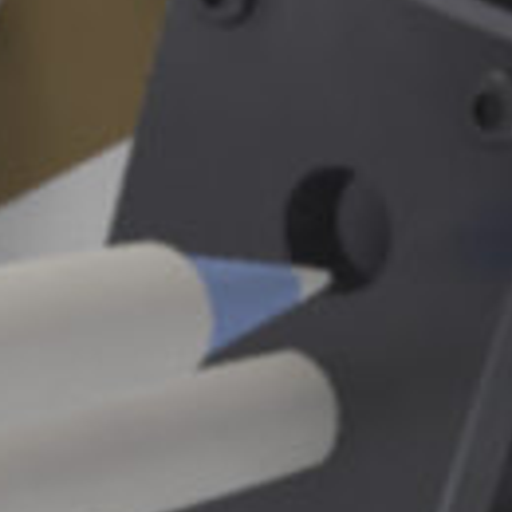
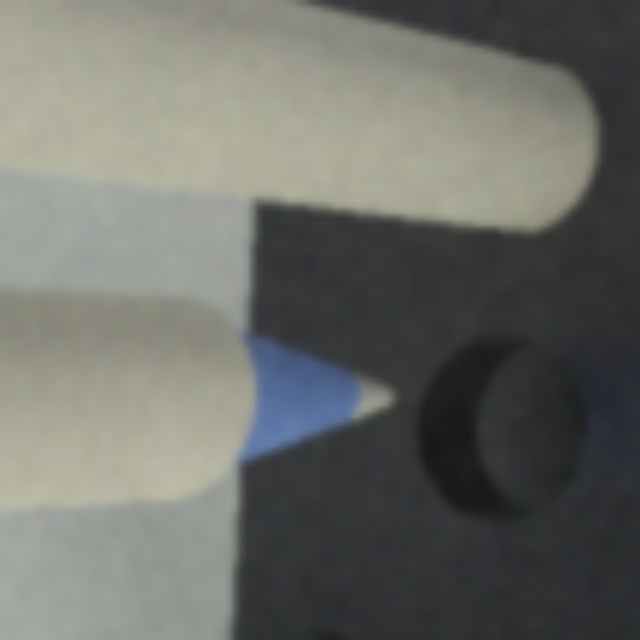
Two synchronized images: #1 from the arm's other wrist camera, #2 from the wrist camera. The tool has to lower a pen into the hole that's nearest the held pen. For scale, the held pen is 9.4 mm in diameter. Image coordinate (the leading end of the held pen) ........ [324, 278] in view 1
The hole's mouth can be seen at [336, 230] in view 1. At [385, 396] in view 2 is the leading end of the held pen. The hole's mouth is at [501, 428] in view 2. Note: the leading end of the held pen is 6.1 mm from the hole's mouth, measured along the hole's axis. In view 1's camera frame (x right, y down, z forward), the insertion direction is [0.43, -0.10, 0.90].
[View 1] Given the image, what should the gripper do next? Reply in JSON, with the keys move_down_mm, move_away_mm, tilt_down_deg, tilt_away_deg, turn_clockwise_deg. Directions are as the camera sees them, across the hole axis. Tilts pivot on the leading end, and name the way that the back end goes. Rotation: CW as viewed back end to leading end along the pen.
{"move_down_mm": -3.4, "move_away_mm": 2.5, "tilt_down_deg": -1, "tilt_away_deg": 2, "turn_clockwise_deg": 0}
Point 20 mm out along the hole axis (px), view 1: [167, 255]
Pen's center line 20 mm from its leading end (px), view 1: [152, 314]
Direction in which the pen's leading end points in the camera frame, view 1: [0.40, -0.12, 0.91]
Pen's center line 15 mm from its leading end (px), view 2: [227, 396]
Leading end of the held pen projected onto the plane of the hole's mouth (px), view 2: [437, 396]
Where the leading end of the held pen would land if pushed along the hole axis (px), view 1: [370, 270]
